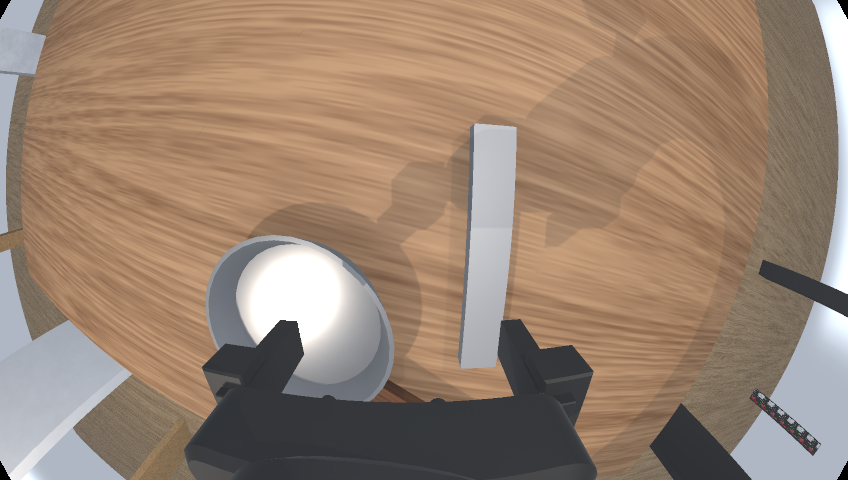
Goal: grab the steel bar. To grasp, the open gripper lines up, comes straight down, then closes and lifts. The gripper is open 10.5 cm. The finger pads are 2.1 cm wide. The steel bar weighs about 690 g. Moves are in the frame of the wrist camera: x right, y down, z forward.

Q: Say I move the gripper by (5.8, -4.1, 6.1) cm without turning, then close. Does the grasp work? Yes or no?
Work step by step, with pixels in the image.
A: Open fingertips: (412, 256) and (554, 252)
Their height above the table: 1.1 cm
Way in: clear.
The fingers overlap it by 0.5 cm from their tips.
Width at the pads: 2.9 cm
Once gripped, the pads press on it head-on.
Weight: about 690 g
Center of mass: (487, 256), 0.2 cm horizontally from the middle of where it's gripped
The pads can hold that.
Answer: Yes
